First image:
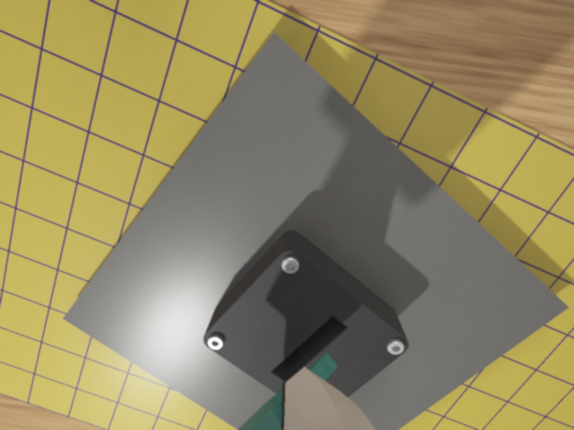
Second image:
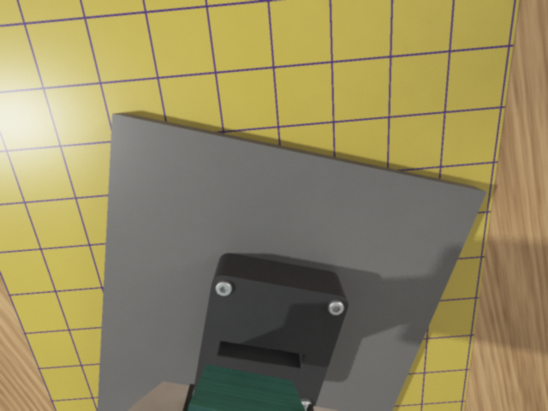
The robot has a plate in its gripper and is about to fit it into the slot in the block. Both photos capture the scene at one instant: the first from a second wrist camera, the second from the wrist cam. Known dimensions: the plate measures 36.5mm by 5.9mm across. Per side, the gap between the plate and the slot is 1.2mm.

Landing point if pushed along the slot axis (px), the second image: (249, 354)
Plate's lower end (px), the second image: (247, 379)
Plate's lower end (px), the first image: (300, 385)
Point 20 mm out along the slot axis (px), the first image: (309, 389)
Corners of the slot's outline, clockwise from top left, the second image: (220, 341), (305, 355), (300, 369), (217, 356)
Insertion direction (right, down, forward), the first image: [0.04, -0.34, 0.94]
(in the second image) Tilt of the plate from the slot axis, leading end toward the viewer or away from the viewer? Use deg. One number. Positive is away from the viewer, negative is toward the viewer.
30.6
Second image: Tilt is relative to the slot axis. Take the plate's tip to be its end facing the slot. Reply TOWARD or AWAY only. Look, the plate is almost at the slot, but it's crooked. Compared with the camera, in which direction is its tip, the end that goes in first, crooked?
AWAY
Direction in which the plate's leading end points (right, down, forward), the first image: [0.44, 0.01, 0.90]
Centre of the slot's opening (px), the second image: (261, 355)
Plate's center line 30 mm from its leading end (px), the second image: (248, 408)
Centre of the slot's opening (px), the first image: (308, 350)
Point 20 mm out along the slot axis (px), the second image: (260, 393)
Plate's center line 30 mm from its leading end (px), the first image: (260, 427)
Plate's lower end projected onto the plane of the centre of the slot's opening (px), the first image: (300, 358)
